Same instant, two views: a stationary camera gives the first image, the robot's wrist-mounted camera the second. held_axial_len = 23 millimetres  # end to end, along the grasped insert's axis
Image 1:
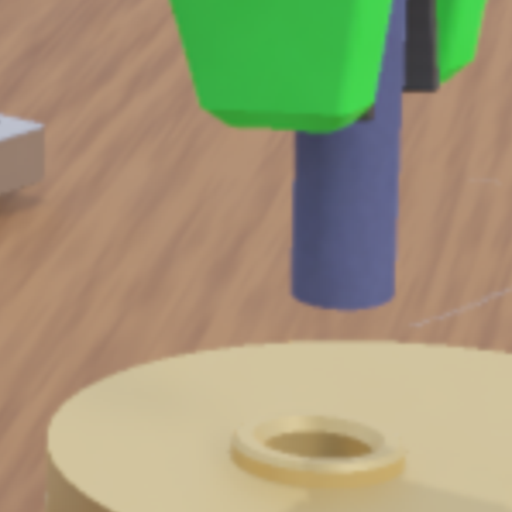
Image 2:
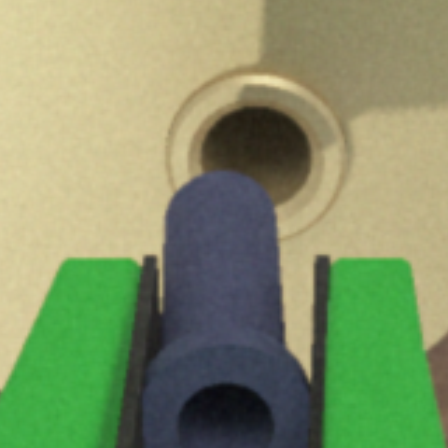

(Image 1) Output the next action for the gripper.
Swing the grasped insert's tail end 3° farther from the camera, pivoting on its tip. Move the grasped insert 0.8 mm left and 1.4 mm closer to the camera. Then guide it straight in.
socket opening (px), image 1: x=319, y=437
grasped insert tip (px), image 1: x=342, y=292
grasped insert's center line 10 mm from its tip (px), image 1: x=347, y=137
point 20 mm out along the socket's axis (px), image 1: x=339, y=125
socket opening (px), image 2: x=255, y=163
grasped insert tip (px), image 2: x=220, y=223
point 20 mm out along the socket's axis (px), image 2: x=240, y=312
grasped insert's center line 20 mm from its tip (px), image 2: x=224, y=394
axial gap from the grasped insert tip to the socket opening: 9.1 mm
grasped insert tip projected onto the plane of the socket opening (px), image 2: x=228, y=161
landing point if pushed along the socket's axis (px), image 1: x=332, y=430
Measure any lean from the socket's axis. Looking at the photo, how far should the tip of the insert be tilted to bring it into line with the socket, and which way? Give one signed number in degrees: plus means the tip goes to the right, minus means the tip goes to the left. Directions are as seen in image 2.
4°
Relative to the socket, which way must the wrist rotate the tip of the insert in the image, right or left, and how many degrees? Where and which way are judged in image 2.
Right, 4 degrees
